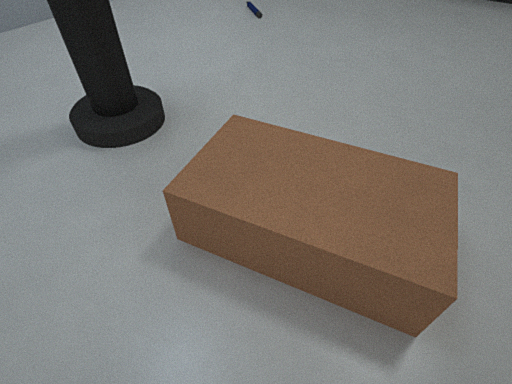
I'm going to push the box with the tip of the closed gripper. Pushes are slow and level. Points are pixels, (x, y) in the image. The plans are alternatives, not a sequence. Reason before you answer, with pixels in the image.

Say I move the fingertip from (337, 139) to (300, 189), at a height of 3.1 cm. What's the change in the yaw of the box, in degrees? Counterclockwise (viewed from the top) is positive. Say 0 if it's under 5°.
Center of mass: (309, 207)
Looking along the push, its line passes 1.2 cm right of the center of mass.
Pushing on the right turns it counterclockwise.
Answer: 14

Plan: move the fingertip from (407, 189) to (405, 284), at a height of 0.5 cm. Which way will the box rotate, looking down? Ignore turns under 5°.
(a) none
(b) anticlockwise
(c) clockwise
Center of mass: (309, 207)
Looking along the push, its line passes 7.0 cm left of the center of mass.
Pushing on the left turns it clockwise.
Answer: c

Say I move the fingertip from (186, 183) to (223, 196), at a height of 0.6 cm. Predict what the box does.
Center of mass: (309, 207)
The line of the push goes through the center of mass.
That leaves almost no lever to turn it.
Answer: It slides along with almost no turn.

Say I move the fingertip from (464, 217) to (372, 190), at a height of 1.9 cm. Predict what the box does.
Center of mass: (309, 207)
Looking along the push, its line passes 4.2 cm right of the center of mass.
Pushing on the right turns it counterclockwise.
Answer: It slides, and turns counterclockwise by about 15° (seen from above).

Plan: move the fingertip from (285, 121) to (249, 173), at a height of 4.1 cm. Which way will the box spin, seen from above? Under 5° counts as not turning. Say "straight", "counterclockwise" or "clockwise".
Center of mass: (309, 207)
Looking along the push, its line passes 4.5 cm right of the center of mass.
Pushing on the right turns it counterclockwise.
Answer: counterclockwise

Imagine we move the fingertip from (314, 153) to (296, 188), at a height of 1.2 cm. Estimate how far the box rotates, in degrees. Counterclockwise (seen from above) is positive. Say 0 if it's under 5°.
Center of mass: (309, 207)
Looking along the push, its line passes 1.8 cm right of the center of mass.
Pushing on the right turns it counterclockwise.
Answer: 12
